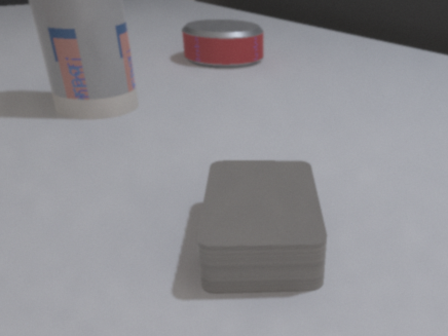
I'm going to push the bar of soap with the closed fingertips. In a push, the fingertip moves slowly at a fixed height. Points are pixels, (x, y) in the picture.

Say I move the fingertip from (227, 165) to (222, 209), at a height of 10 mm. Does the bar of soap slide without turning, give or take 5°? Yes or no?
No
